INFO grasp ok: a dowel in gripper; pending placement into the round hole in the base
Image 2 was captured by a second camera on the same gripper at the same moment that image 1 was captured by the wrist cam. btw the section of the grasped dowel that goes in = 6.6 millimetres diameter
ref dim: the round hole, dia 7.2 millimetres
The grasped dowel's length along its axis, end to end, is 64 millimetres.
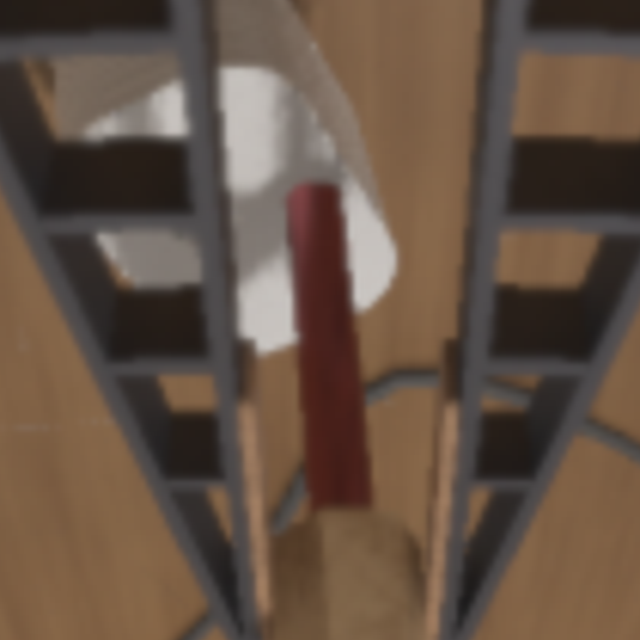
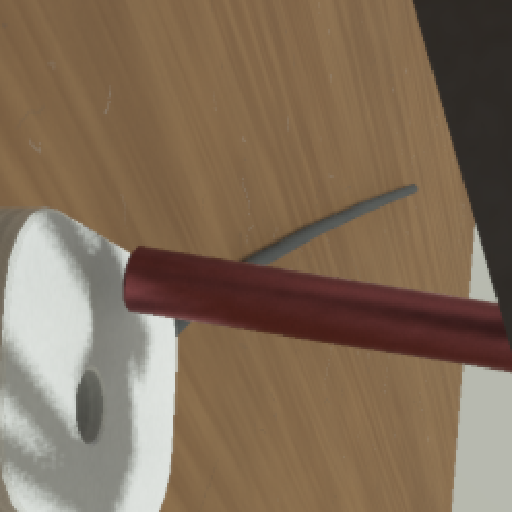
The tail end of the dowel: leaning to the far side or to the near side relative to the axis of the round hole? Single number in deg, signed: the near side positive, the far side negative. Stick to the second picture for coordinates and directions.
-4
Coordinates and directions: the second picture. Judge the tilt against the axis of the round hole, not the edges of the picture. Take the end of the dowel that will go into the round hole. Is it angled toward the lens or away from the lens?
Toward the lens
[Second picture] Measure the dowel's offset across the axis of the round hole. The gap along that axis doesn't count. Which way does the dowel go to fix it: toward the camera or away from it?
Toward the camera, 3 mm.
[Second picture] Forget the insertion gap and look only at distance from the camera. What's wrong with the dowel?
Too far from the camera.
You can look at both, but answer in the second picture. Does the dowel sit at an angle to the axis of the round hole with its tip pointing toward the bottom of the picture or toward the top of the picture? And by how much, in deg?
9° up
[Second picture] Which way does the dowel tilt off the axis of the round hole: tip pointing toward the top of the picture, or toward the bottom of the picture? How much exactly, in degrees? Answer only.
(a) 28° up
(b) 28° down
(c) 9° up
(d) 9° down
c
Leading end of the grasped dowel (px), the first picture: (314, 197)
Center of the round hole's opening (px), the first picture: (205, 222)
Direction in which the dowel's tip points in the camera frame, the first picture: [-0.08, -0.91, 0.41]
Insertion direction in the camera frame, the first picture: [-0.18, -0.83, 0.53]
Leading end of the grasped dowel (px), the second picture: (132, 278)
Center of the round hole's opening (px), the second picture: (92, 406)
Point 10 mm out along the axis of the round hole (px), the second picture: (194, 406)
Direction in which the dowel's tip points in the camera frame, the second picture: [-0.99, -0.16, -0.05]
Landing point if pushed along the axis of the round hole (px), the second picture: (102, 278)
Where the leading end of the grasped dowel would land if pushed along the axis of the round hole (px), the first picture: (310, 179)
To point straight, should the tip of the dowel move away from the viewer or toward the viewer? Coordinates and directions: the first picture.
away
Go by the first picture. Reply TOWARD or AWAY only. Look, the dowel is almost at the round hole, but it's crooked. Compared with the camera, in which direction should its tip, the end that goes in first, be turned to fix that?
AWAY
